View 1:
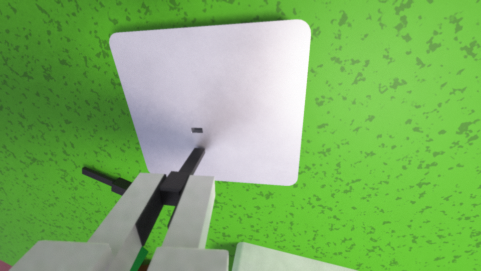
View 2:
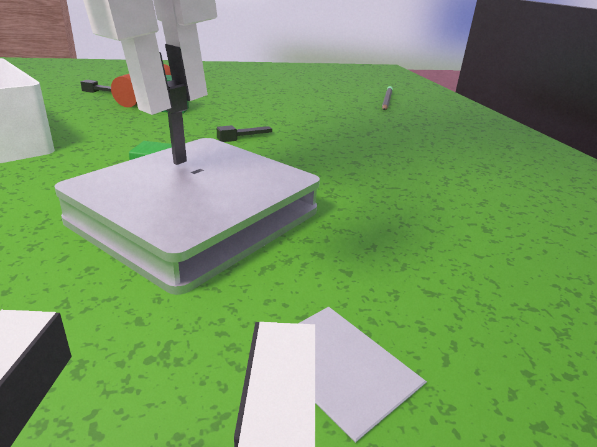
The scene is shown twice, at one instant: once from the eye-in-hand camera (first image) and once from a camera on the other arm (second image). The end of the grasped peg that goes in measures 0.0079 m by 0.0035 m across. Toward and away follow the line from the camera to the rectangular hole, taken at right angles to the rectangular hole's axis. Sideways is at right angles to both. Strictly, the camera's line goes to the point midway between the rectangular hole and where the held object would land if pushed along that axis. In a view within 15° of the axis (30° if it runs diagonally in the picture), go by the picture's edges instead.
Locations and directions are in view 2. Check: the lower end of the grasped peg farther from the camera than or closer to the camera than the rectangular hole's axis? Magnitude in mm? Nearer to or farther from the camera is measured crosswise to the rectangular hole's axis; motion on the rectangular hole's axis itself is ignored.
11.3 mm farther

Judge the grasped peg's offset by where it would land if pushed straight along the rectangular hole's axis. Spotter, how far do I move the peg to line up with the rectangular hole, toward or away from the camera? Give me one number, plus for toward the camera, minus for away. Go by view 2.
+11.3 mm

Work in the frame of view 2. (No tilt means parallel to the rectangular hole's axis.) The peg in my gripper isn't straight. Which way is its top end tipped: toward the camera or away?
Toward the camera.

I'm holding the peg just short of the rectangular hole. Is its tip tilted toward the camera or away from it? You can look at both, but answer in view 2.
Away from the camera.

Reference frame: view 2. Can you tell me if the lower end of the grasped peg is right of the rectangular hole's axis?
no
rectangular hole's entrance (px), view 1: (196, 130)
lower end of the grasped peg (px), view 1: (199, 150)
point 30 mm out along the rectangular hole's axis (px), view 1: (177, 152)
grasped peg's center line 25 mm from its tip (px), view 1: (188, 169)
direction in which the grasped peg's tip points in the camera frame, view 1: [0.10, -0.38, 0.92]
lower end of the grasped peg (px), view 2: (180, 162)
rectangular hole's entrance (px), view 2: (197, 171)
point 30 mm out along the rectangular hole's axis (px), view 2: (194, 125)
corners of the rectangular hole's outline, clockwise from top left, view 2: (190, 172), (200, 168), (204, 170), (194, 174)
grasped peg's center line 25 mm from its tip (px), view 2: (176, 126)
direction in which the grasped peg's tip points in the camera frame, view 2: [-0.06, 0.81, 0.58]
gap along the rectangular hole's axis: 1.8 mm
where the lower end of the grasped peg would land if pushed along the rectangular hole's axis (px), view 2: (180, 164)
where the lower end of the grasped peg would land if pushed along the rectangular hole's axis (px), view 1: (200, 149)
